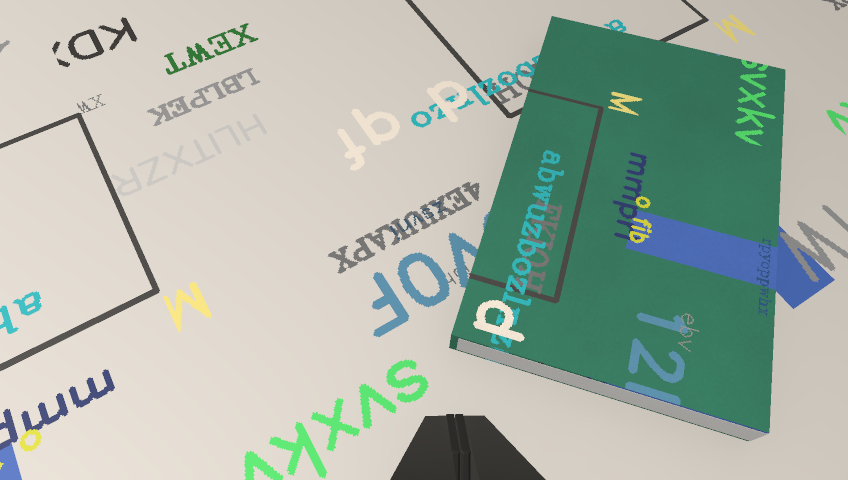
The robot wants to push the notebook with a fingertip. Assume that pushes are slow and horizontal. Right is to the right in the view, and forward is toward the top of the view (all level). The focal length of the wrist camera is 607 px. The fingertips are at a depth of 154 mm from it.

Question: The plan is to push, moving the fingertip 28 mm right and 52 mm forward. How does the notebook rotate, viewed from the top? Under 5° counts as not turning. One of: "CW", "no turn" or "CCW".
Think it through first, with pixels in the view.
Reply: The push goes from (454, 428) to (544, 246).
In the view, it goes mostly up.
The center of mass is at (634, 194).
The push's line passes left of the center of mass.
Pushing up, left of the center of mass, turns it clockwise.
Answer: CW
